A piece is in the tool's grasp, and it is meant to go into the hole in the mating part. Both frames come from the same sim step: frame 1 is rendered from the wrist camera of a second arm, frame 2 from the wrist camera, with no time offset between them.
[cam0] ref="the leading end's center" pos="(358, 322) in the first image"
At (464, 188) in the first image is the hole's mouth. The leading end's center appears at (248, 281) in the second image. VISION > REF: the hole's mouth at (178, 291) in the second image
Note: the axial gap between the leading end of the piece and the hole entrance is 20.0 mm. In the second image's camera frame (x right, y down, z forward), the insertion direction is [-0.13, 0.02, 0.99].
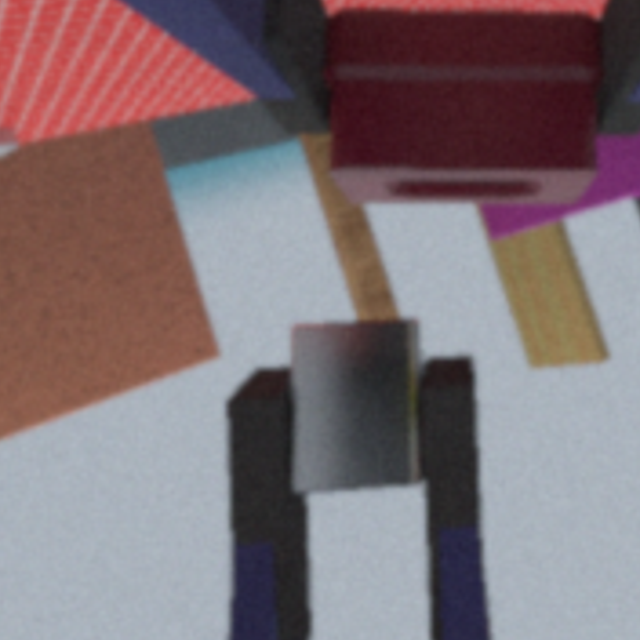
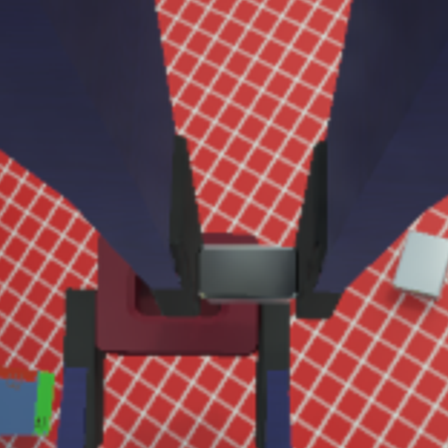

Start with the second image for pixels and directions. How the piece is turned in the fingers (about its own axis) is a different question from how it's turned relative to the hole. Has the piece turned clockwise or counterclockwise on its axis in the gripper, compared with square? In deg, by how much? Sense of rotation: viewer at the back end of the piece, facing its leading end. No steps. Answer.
0.9° counterclockwise
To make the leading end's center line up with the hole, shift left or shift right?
Left
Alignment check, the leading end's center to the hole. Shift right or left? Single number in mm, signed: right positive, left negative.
-15.8
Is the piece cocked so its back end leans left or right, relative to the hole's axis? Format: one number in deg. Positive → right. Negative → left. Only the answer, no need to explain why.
-2.6
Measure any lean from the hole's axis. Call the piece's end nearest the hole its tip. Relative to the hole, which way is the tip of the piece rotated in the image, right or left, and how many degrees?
Right, 2.6 degrees
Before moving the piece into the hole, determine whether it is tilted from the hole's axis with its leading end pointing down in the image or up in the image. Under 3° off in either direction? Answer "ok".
ok
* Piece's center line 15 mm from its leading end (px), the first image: (359, 427)
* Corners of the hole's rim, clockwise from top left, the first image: (394, 181), (534, 181), (528, 195), (400, 195)
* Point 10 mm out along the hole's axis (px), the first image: (464, 253)
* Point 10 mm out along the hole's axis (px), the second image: (176, 288)
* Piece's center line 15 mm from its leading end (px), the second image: (248, 275)
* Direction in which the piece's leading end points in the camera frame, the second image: [-0.09, 0.01, 1.00]
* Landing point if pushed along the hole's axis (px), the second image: (244, 287)
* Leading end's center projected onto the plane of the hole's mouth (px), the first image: (362, 190)
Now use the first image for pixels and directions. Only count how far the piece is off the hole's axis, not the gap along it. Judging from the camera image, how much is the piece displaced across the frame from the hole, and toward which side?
15.7 mm toward the left
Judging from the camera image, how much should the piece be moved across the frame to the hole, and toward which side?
15.7 mm toward the right
